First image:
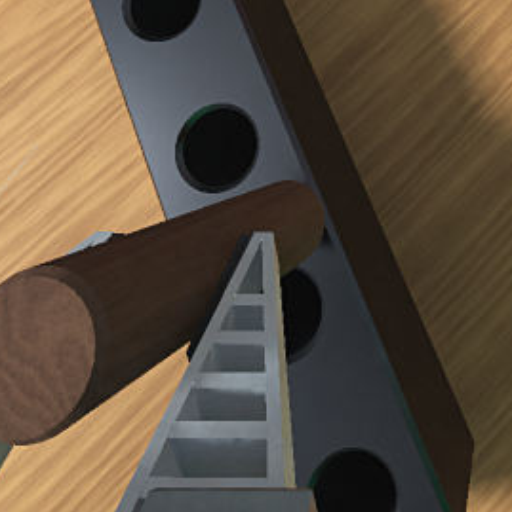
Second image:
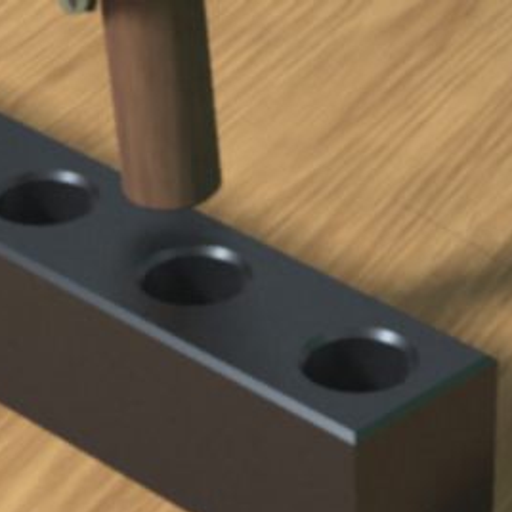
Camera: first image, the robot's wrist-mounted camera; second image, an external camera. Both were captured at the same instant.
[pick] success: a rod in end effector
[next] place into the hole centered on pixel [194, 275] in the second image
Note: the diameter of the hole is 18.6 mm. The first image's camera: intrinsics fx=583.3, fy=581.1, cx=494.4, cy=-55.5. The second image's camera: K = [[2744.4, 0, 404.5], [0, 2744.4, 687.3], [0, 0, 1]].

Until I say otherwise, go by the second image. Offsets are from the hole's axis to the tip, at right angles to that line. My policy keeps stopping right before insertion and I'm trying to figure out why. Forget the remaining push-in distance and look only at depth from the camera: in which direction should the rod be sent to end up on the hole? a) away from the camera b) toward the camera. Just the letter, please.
b
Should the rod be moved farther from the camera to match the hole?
No
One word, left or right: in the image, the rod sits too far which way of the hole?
left
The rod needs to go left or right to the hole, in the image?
Right
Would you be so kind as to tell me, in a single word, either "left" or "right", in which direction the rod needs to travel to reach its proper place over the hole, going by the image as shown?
right
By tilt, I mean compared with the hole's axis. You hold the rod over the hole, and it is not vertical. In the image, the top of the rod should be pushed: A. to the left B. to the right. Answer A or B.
B
